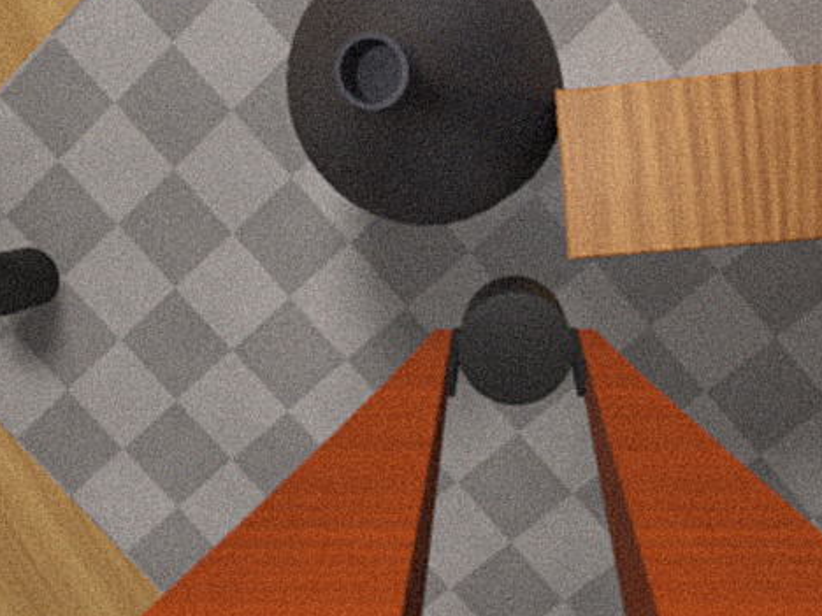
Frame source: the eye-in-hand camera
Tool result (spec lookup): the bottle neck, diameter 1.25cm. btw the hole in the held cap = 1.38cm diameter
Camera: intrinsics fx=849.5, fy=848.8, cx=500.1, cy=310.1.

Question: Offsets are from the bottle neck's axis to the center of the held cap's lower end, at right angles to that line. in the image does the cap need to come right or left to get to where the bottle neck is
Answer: left

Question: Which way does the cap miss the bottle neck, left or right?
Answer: right

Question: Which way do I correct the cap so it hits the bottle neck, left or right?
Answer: left

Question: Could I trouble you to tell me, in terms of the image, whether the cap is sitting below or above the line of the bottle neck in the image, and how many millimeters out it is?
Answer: Below, 41.0 mm

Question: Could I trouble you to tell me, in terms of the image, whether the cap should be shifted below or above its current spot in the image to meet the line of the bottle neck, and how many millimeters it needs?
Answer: Above, 41.0 mm

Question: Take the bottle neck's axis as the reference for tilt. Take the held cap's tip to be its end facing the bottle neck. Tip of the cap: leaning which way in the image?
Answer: Left
